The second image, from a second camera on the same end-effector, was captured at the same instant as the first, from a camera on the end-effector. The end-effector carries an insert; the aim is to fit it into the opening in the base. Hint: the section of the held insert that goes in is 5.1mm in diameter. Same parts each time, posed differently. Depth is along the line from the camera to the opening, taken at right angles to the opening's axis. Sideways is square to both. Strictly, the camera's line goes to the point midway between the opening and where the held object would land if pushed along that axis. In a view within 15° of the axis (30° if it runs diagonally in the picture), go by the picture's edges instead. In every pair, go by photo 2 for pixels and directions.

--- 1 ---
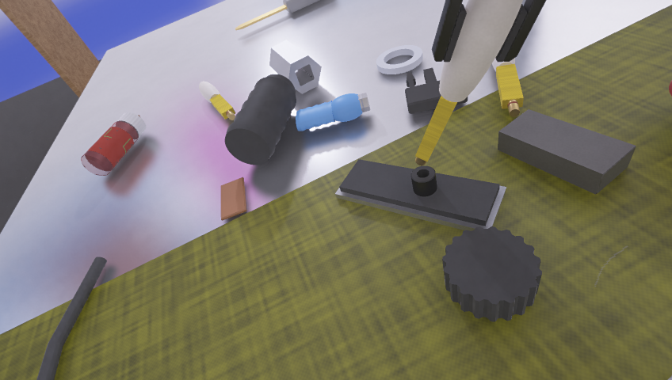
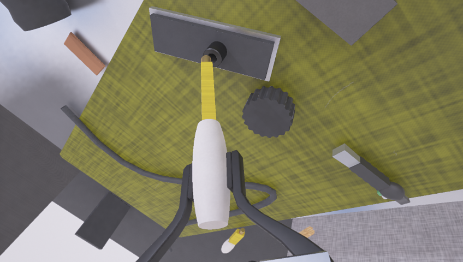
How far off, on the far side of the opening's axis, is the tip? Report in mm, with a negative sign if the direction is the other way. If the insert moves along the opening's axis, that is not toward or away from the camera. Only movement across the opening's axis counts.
-1

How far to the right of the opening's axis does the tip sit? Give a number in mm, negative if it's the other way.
-2

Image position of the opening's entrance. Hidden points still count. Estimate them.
(211, 58)

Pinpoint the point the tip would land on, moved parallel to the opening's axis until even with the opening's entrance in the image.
(209, 54)

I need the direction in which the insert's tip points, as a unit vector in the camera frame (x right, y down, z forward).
[-0.07, -0.81, 0.58]

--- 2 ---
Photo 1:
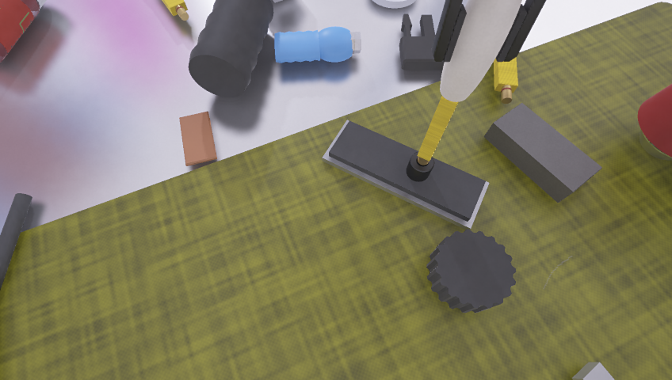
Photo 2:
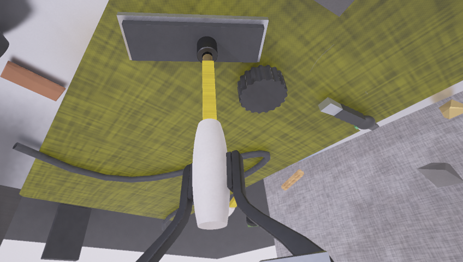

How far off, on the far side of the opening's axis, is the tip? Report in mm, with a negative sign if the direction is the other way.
0

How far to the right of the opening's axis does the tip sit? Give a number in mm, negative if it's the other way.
0

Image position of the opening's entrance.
(207, 56)

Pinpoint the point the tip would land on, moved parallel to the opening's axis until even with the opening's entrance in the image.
(207, 56)

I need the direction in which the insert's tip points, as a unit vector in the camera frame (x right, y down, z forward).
[-0.06, -0.82, 0.57]

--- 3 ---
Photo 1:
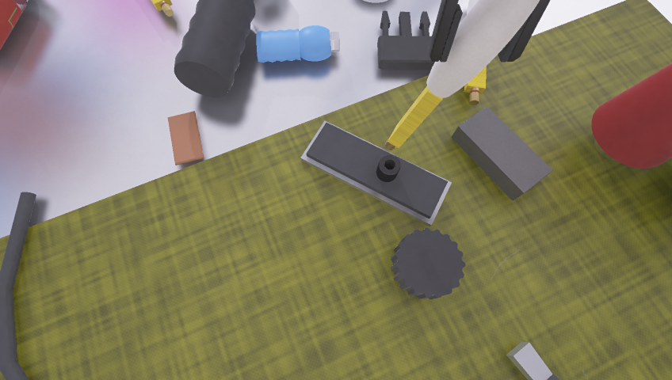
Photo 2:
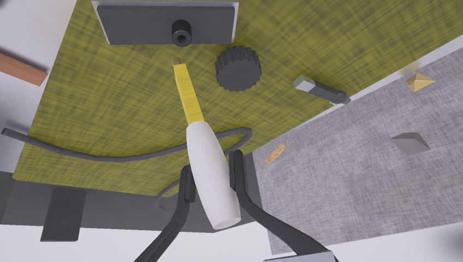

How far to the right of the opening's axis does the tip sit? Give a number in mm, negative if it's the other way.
-3

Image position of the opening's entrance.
(181, 39)

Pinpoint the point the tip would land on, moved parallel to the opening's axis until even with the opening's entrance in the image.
(176, 39)

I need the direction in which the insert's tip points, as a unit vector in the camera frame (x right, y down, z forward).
[-0.30, -0.79, 0.54]

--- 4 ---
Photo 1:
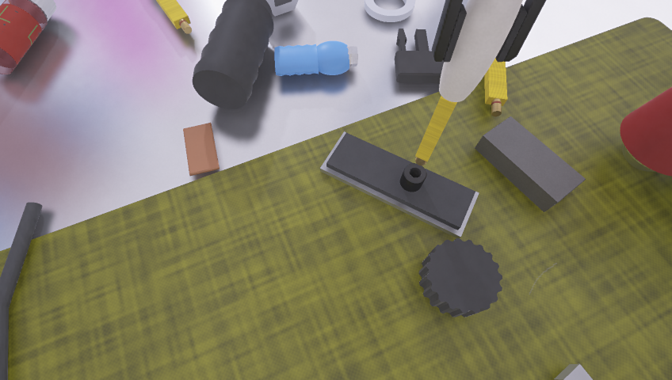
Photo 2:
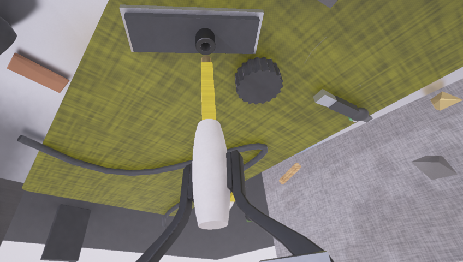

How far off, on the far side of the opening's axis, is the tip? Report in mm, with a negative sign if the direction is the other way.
0

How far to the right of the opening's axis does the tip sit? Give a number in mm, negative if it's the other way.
0

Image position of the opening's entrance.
(205, 47)

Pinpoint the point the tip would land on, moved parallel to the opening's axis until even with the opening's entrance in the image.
(205, 47)

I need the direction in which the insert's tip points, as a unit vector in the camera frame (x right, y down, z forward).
[-0.07, -0.81, 0.58]
